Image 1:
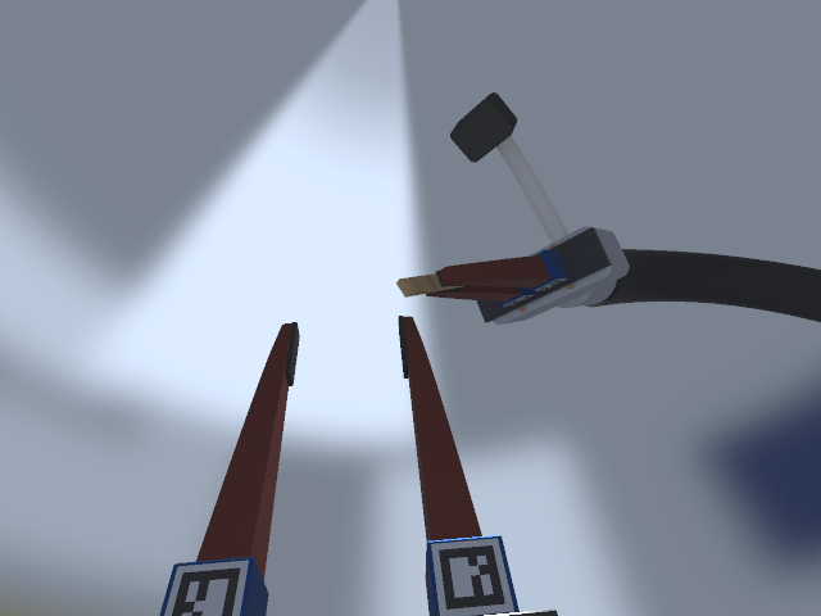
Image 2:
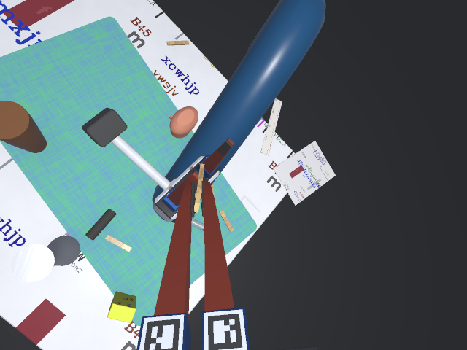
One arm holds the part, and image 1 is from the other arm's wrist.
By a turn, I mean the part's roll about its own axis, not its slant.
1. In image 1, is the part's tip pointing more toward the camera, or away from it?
toward
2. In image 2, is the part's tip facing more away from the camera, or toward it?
away
